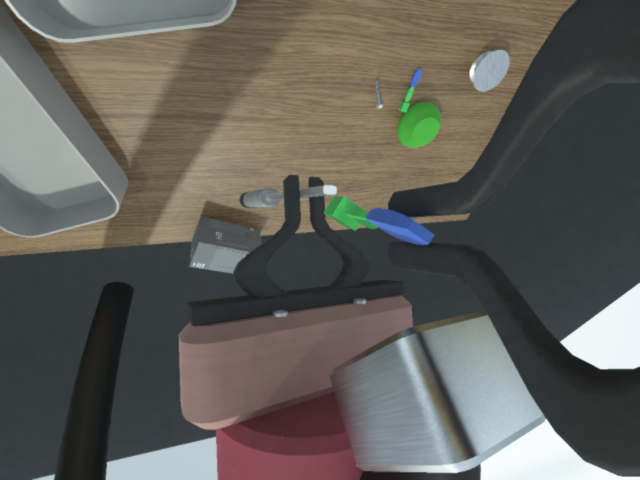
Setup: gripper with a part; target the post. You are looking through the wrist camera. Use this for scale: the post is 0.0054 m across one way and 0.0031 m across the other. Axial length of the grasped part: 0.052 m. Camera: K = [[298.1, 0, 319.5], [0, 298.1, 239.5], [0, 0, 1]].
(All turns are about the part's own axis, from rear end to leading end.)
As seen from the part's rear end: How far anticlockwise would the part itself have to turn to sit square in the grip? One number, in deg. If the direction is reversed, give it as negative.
+31.4

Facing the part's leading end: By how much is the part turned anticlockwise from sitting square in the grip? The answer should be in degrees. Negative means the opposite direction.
+31.4

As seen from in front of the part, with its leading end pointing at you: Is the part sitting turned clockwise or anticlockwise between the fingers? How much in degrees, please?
31.4 degrees anticlockwise
